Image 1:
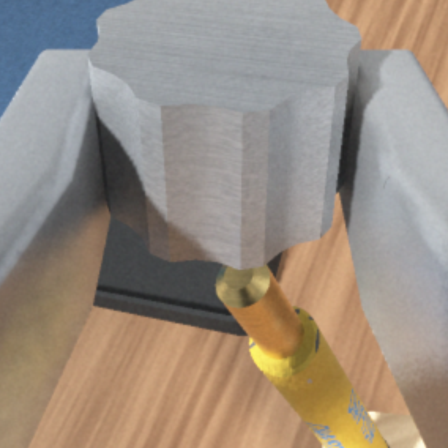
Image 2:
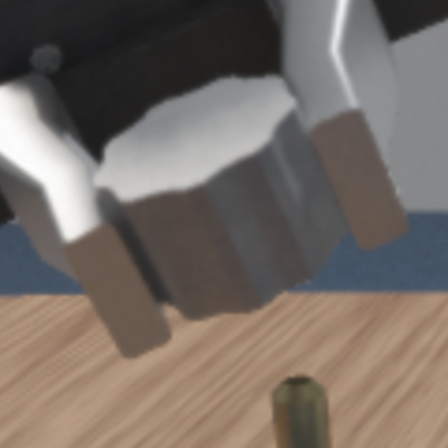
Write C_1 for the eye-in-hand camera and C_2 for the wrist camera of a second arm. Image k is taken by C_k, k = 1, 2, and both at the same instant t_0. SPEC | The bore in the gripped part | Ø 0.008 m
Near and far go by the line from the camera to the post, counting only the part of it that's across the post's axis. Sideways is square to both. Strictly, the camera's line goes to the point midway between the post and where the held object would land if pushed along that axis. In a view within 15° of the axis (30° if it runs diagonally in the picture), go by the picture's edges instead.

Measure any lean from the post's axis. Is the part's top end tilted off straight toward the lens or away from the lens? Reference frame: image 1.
Away from the lens, 5 degrees.
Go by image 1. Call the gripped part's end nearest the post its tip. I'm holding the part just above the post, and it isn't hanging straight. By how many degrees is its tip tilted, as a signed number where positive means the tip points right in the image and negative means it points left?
-23°
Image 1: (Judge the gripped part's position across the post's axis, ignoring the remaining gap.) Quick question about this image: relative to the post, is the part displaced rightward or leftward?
It's displaced rightward.
